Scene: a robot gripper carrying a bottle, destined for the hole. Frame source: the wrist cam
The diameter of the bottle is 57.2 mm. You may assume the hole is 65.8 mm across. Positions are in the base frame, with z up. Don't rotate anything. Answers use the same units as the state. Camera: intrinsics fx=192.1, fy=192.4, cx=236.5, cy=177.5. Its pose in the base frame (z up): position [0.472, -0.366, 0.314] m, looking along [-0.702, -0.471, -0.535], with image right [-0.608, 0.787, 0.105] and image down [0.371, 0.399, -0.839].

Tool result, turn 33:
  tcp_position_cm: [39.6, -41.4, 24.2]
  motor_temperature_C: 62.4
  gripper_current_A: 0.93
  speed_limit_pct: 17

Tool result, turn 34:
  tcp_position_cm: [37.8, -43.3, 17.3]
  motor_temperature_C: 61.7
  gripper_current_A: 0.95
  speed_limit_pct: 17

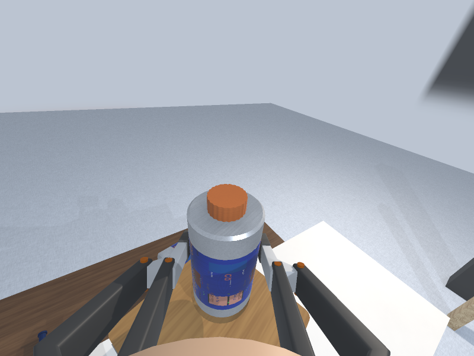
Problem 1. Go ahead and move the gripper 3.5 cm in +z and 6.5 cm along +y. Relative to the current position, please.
[0.0, 6.5, 3.5]
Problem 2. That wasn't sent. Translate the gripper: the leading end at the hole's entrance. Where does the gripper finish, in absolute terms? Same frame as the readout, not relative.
[37.0, -44.0, 14.9]
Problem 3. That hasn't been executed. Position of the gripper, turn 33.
[39.6, -41.4, 24.2]
